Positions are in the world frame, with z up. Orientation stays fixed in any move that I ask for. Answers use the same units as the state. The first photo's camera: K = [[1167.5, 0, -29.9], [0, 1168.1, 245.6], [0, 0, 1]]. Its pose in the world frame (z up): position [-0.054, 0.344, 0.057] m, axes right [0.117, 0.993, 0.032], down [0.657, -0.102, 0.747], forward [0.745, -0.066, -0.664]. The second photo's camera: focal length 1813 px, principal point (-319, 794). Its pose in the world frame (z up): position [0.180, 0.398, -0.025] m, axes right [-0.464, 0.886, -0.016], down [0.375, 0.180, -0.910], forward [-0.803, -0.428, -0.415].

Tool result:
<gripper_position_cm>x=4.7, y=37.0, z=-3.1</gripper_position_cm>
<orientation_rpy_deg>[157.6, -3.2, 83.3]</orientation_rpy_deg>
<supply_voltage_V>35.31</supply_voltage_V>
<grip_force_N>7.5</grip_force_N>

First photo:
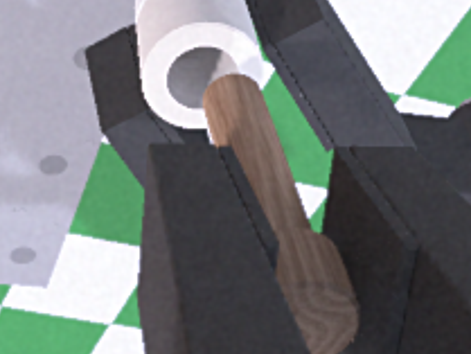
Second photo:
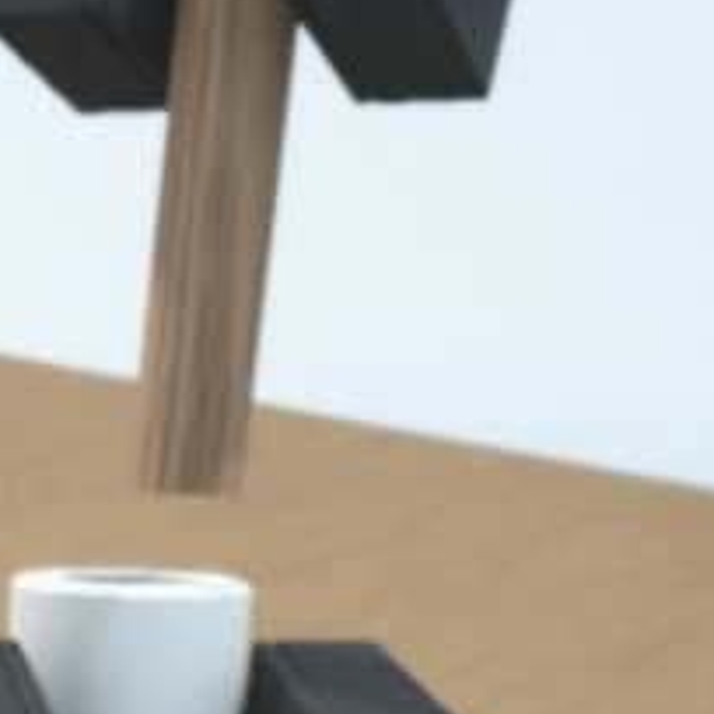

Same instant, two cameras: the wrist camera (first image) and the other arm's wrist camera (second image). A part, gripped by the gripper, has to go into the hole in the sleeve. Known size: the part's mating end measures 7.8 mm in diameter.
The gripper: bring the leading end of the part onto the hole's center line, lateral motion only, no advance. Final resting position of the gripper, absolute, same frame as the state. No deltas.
x=4.7, y=36.7, z=-3.1
